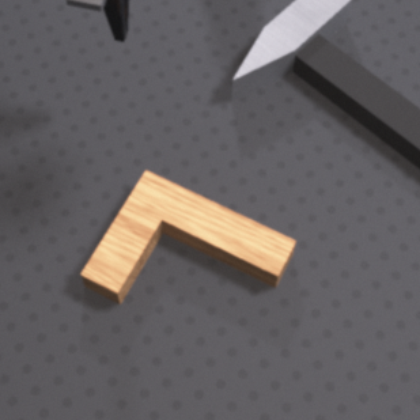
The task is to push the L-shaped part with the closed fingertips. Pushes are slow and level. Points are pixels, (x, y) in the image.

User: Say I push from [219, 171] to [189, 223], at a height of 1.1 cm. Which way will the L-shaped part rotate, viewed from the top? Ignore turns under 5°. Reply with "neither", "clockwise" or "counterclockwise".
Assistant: neither
